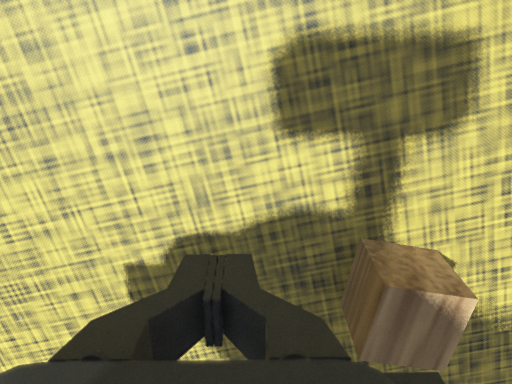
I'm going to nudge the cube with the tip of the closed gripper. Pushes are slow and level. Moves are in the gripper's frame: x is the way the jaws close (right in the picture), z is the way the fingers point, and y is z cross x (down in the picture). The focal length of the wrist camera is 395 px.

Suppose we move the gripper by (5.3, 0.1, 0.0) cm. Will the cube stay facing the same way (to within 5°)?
No.

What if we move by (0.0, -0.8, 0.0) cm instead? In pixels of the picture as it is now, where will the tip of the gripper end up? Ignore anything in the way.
(217, 252)

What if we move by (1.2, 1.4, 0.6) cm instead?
(258, 299)
